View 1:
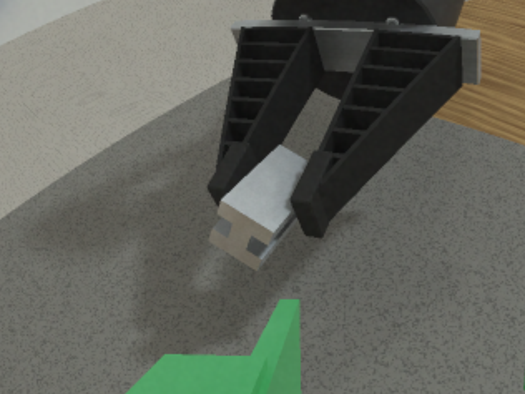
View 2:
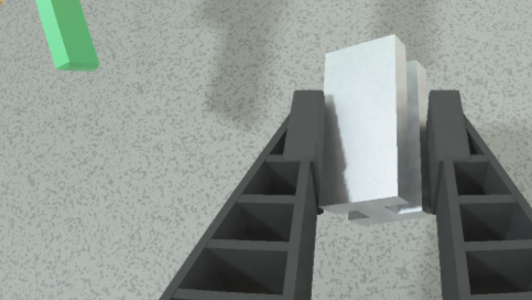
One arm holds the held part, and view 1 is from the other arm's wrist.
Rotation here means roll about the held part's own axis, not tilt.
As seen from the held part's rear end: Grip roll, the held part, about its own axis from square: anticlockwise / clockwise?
Anticlockwise

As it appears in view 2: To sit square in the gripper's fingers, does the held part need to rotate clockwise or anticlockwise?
Clockwise

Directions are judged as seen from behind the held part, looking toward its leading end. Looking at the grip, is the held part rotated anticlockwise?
Yes

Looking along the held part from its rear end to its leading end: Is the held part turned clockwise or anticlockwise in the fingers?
Anticlockwise
